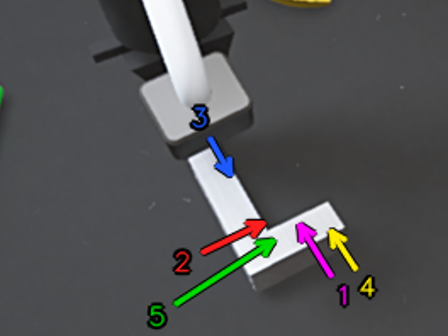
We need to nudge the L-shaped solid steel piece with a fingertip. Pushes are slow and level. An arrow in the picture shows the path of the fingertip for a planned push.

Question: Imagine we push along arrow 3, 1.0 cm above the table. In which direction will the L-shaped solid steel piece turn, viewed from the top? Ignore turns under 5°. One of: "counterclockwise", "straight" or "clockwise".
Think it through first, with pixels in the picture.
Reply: The push goes from [210, 138] to [230, 174].
In the picture, it goes mostly down.
The center of mass is at [255, 221].
The push's line passes through the center of mass.
Pushing down, through the center of mass, slides it with almost no turn.
Answer: straight
